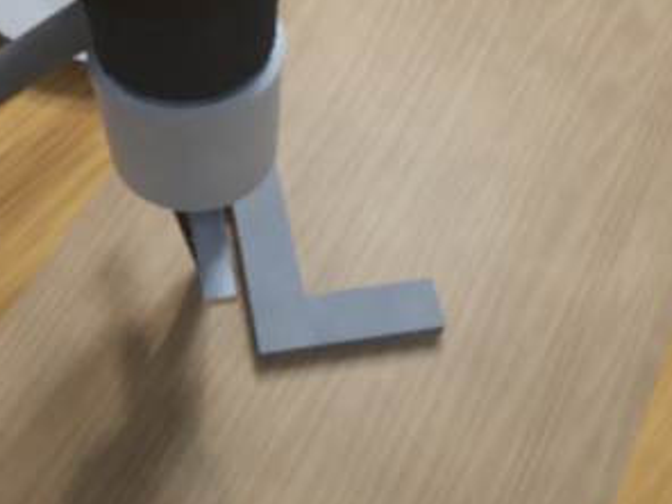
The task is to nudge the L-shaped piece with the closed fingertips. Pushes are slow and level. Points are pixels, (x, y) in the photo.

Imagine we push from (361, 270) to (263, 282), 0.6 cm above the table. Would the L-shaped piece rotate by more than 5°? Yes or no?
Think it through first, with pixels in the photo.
In the photo, it goes mostly left.
The center of mass is at (306, 278).
The push's line passes through the center of mass.
Pushing left, through the center of mass, slides it with almost no turn.
Answer: No
